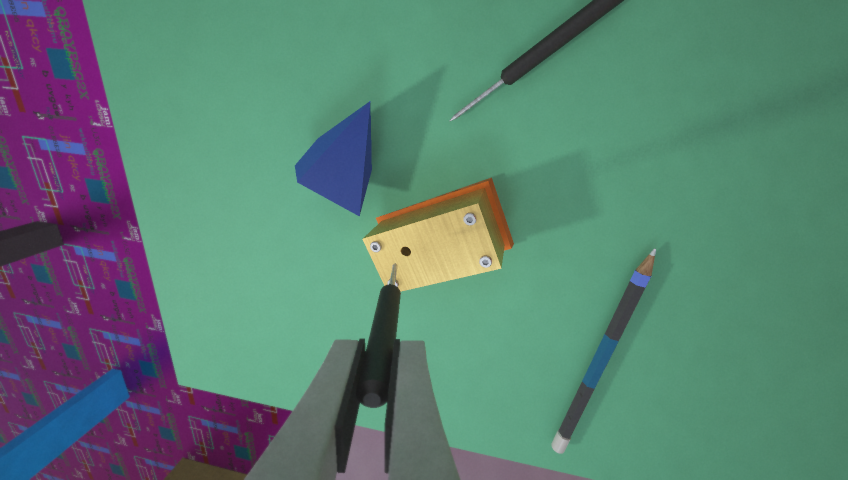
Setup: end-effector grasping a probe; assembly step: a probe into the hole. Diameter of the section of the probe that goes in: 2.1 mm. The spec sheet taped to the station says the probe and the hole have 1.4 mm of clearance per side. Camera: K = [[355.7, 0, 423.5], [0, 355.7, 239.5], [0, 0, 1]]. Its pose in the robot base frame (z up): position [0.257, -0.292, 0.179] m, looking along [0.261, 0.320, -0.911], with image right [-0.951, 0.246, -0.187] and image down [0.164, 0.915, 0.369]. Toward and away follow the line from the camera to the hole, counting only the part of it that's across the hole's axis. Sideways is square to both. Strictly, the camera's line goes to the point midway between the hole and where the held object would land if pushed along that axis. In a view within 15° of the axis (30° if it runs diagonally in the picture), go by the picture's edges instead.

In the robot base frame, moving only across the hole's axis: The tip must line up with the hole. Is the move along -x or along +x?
+x

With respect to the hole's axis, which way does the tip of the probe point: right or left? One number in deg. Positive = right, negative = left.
-9

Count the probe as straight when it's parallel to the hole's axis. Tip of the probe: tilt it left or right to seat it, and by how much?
Right by 9°

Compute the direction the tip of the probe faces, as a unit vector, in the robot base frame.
[0.22, 0.04, -0.98]

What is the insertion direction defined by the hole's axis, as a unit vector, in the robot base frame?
[-0.08, -0.01, -1.00]

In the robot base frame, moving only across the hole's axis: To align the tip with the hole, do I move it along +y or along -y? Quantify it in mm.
+y, 2 mm

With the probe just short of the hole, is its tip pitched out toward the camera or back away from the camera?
Back away from the camera

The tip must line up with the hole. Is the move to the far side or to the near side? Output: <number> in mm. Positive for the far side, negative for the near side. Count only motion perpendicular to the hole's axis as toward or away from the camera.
2

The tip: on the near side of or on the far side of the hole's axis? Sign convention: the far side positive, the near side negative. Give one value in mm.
-2

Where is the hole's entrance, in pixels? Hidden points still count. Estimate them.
(405, 251)

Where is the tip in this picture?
(395, 263)

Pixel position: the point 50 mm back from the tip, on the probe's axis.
(385, 321)

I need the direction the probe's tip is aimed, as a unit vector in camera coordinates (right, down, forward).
[-0.02, -0.29, 0.96]

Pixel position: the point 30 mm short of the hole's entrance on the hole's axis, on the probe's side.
(383, 282)

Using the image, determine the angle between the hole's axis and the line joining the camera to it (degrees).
31°

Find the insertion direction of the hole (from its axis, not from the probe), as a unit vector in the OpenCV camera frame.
[0.26, -0.39, 0.88]

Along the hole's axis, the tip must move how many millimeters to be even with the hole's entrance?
17 mm

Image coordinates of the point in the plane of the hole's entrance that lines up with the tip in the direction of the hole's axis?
(407, 247)

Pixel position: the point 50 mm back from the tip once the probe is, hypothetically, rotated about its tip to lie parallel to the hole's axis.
(342, 335)

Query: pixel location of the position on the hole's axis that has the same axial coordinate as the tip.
(394, 267)
